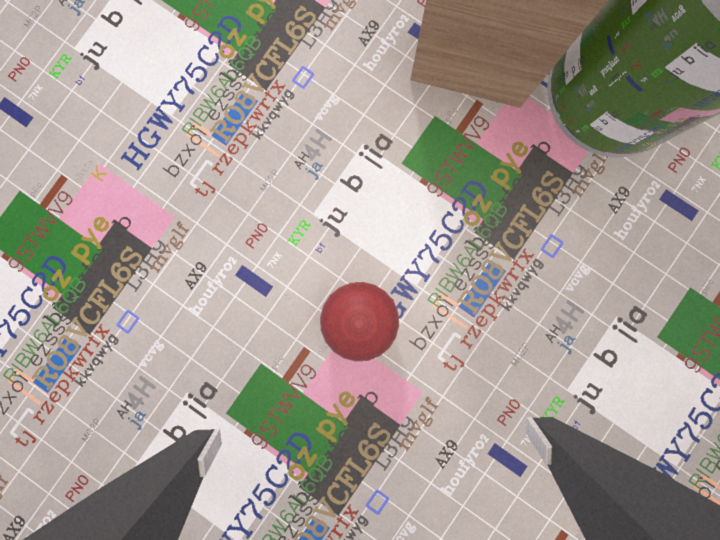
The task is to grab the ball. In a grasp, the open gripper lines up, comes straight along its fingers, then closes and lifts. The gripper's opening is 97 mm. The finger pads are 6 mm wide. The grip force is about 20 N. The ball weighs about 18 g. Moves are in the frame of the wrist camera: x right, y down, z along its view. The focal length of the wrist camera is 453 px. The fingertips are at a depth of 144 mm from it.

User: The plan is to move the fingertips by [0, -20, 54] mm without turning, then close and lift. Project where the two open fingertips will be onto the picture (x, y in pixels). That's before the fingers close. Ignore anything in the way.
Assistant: [259, 346] and [481, 337]

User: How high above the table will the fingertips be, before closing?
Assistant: 43 mm

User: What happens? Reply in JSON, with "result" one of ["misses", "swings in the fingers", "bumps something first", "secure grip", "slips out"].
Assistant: {"result": "misses"}
